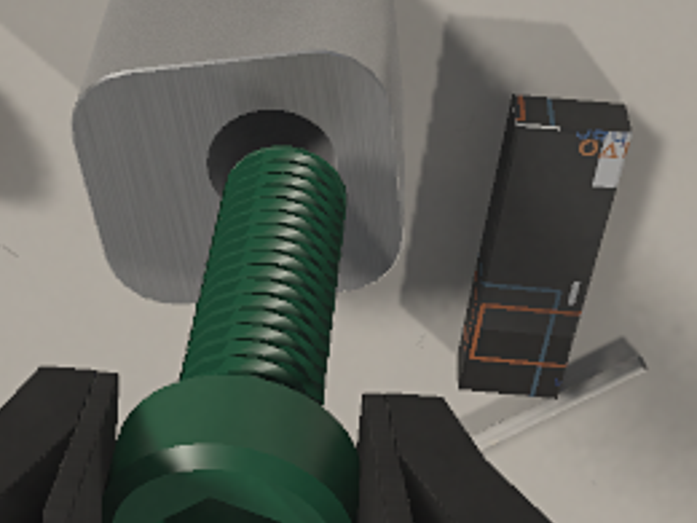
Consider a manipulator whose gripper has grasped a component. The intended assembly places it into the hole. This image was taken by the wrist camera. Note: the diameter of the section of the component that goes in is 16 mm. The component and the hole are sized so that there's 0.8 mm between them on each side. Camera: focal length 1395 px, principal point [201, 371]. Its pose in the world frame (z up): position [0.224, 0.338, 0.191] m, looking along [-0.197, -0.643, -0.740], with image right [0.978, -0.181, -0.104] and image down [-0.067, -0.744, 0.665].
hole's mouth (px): [272, 166]
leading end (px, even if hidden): [285, 196]
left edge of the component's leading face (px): [228, 189]
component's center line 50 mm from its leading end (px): [234, 483]
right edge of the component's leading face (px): [342, 203]
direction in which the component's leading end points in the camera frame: [0.14, -0.66, 0.74]
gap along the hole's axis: 11.0 mm
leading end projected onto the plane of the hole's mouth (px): [290, 148]
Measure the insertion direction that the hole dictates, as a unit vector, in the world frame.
[0.00, 0.00, -1.00]
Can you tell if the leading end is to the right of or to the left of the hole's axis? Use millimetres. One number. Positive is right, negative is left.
2.1
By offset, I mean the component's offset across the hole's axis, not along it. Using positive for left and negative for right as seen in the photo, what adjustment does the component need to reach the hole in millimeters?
+2.1 mm
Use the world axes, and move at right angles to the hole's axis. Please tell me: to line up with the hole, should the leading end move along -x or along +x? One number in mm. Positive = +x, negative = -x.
-2.8
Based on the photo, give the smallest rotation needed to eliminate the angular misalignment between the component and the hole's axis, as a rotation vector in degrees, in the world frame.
[0, 2, 0]
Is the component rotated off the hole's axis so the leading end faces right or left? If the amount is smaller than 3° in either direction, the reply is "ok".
ok
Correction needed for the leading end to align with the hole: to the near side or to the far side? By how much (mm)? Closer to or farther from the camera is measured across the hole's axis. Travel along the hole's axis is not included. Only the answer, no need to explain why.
far side, 3.1 mm
